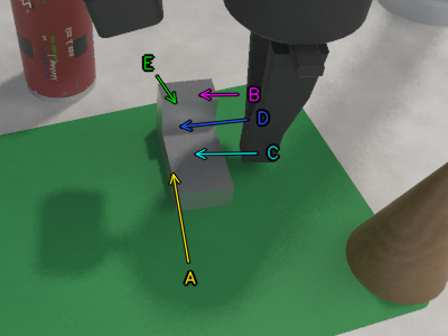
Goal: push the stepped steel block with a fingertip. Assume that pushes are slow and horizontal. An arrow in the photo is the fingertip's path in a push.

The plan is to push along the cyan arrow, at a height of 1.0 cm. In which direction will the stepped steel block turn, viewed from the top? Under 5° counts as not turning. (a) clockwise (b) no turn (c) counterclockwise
a
